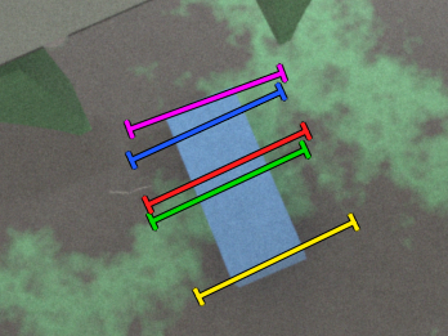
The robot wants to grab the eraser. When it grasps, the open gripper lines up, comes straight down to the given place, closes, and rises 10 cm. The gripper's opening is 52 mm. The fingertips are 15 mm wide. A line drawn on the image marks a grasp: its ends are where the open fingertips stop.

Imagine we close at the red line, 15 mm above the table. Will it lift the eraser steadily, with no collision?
No
